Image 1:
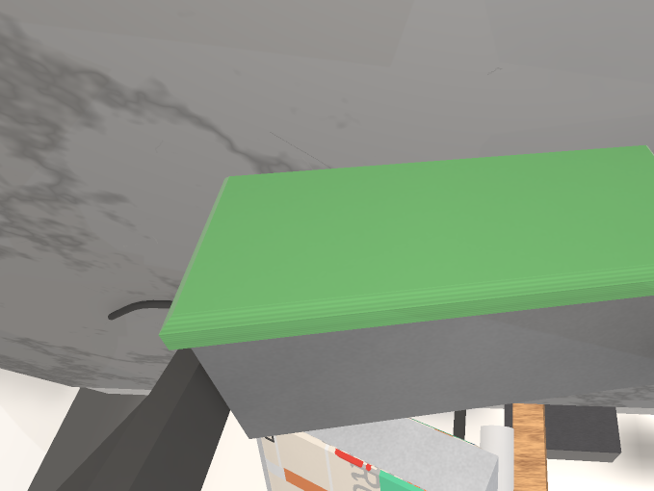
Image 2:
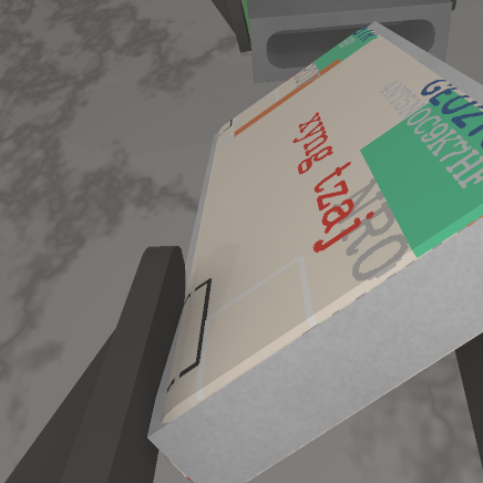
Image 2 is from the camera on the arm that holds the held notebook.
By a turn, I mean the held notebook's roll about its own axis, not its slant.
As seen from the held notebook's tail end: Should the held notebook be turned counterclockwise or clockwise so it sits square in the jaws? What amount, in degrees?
33.5 degrees clockwise
